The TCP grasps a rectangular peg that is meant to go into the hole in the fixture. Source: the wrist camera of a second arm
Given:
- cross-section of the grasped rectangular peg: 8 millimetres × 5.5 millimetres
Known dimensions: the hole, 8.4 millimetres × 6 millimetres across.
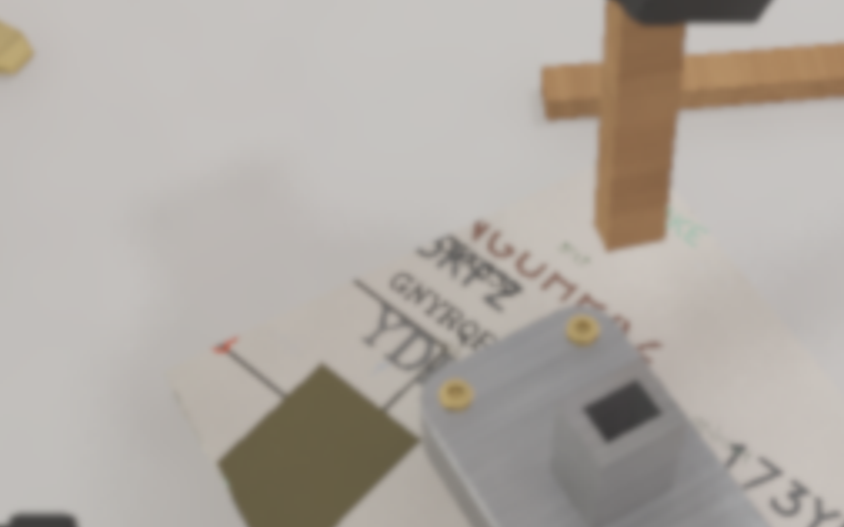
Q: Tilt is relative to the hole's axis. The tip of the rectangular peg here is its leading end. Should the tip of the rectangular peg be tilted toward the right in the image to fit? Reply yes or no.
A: no

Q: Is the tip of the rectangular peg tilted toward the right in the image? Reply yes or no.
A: yes

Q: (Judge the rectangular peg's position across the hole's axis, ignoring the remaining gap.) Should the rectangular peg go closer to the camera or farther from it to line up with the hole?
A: Closer

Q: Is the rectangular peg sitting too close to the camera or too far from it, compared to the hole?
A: Too far

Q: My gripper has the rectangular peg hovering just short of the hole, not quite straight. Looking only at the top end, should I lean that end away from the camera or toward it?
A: Toward the camera.

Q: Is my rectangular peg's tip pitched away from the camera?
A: No.

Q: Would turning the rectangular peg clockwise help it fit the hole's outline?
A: No.
